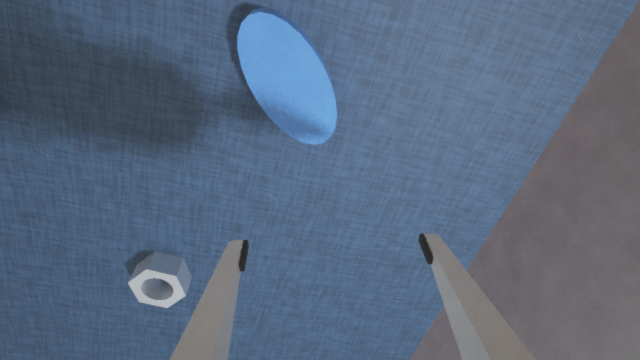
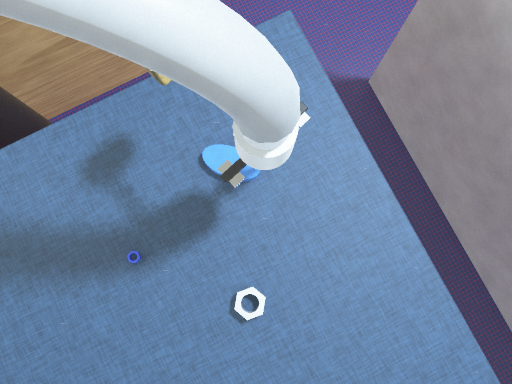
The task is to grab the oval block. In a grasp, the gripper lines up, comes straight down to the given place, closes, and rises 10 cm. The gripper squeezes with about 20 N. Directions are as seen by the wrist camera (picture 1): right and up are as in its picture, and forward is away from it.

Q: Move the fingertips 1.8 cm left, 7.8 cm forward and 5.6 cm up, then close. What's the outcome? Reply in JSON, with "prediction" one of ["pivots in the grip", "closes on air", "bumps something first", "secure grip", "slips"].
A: {"prediction": "slips"}
